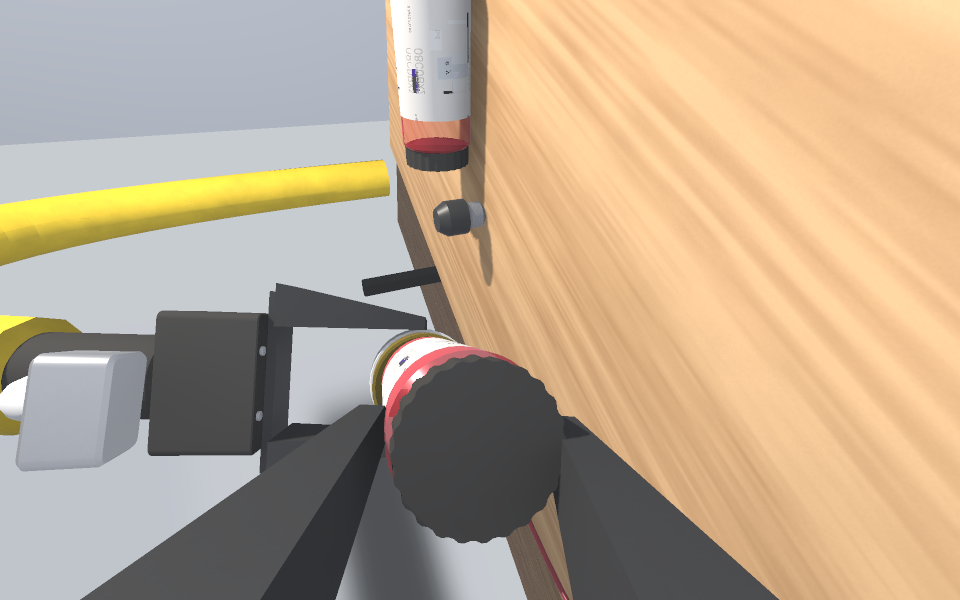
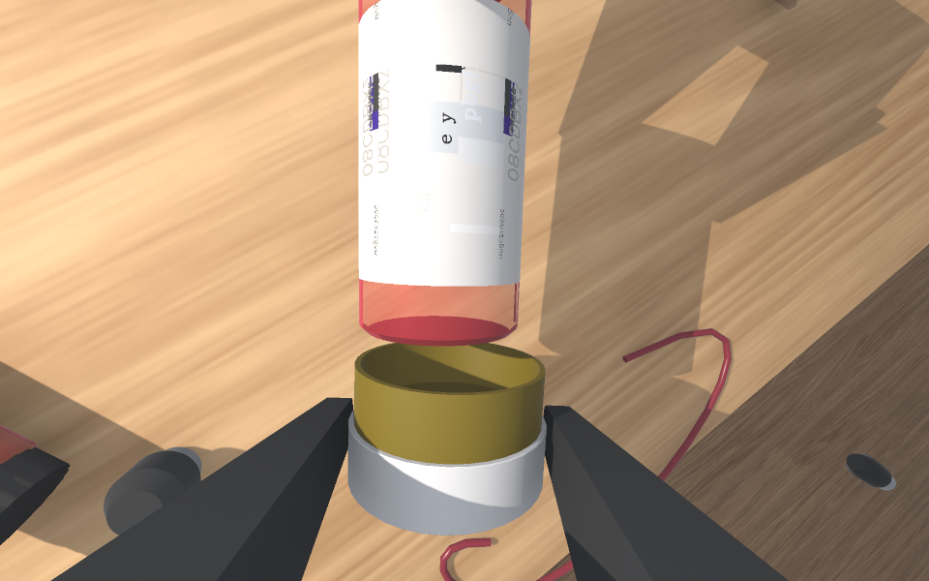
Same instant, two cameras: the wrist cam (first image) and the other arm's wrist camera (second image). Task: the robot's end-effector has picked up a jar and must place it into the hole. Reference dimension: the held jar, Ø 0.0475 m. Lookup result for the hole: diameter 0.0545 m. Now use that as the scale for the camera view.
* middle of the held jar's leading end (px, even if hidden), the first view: (428, 382)
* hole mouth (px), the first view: (426, 386)
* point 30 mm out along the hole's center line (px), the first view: (434, 397)
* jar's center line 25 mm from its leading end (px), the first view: (434, 390)
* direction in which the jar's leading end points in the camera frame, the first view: [-0.24, 0.05, 0.97]
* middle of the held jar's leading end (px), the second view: (439, 328)
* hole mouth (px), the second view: (451, 360)
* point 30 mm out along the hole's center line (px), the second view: (455, 263)
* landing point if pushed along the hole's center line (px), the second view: (438, 360)
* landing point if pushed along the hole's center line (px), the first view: (426, 378)
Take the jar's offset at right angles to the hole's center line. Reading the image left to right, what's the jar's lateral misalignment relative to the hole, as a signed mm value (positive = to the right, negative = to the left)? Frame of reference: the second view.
-4.0 mm
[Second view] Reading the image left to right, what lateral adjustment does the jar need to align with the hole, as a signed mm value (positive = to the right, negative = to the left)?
+4.0 mm
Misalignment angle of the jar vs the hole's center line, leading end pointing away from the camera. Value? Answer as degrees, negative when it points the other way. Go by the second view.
0
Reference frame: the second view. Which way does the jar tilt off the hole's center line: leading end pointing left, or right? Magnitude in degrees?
1° right
